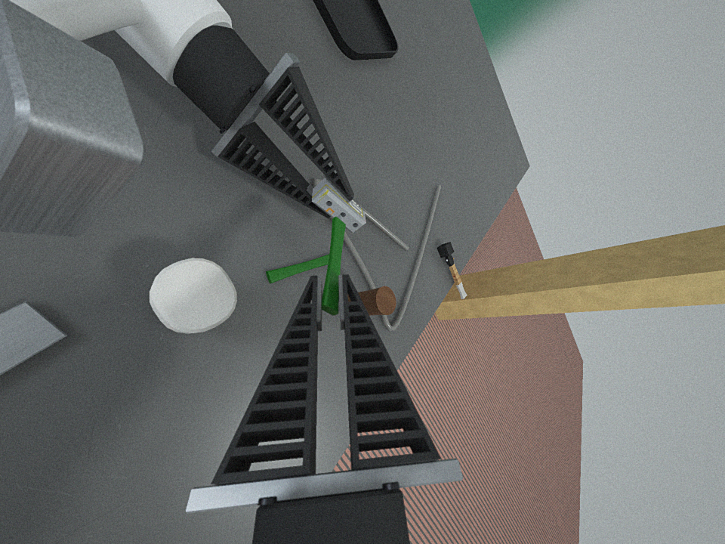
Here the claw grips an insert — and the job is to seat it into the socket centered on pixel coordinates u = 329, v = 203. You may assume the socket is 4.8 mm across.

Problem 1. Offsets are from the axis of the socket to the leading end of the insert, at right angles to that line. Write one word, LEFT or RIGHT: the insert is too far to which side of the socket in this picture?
RIGHT
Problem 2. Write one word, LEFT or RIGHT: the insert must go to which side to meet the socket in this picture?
LEFT
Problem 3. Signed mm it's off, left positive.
-7.6 mm
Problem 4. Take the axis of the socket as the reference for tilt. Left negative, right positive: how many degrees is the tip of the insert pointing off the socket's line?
5.8°
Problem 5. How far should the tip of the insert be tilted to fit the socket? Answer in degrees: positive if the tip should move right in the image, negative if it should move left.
-5.8°
